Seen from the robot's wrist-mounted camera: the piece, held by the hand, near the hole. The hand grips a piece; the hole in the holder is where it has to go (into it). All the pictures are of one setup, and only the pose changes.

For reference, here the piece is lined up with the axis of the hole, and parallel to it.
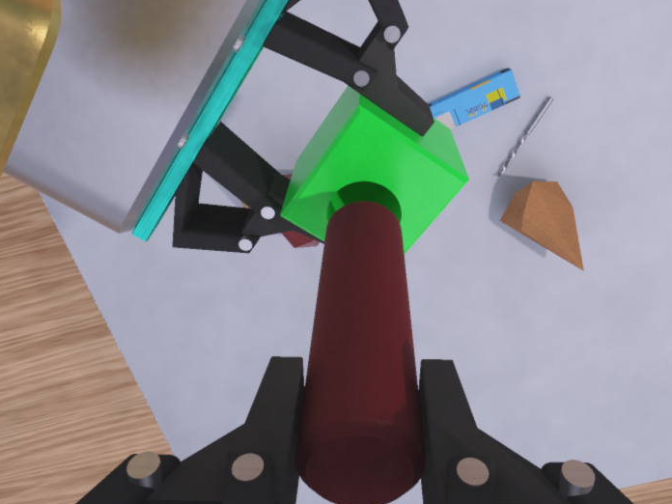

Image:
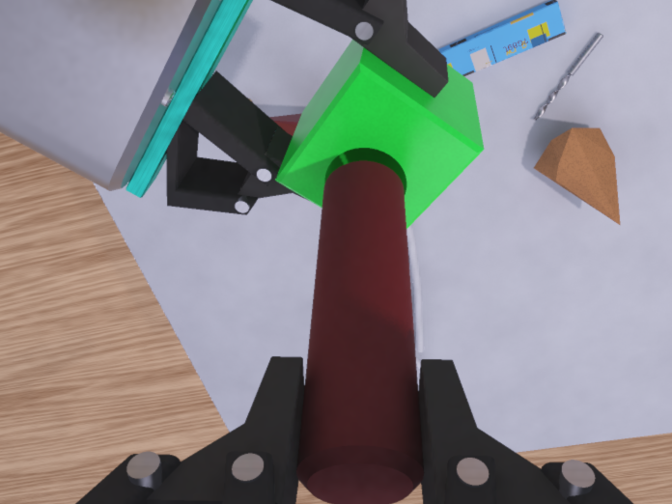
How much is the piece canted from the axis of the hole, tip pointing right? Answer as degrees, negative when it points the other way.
-5.2
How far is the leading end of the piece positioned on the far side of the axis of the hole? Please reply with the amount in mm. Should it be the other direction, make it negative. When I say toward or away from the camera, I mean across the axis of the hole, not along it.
0.0
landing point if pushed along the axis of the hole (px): (364, 183)

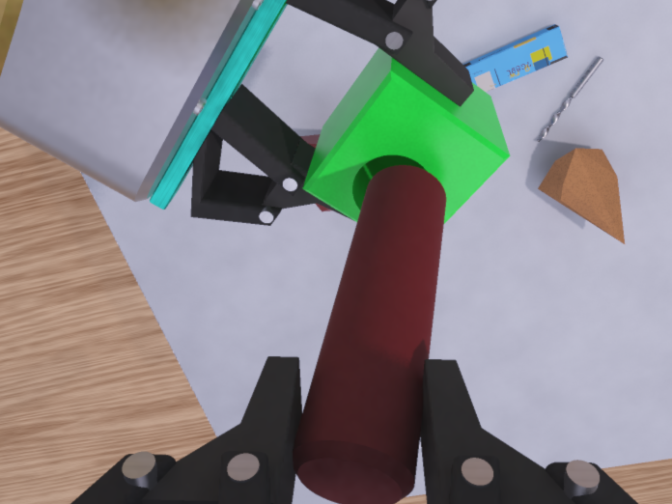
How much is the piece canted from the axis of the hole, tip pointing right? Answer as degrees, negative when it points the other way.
6.3
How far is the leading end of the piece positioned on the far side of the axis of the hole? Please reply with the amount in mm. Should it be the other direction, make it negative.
-1.7
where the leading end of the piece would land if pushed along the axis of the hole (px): (406, 186)

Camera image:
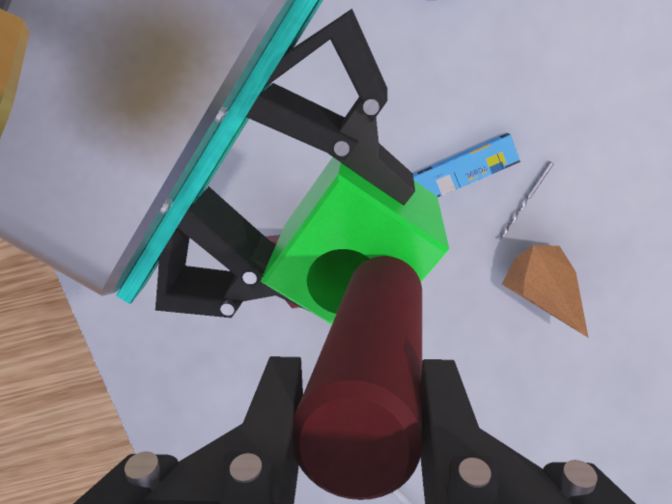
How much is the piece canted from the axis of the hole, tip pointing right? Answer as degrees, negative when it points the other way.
4.4
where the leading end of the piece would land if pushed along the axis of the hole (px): (385, 285)
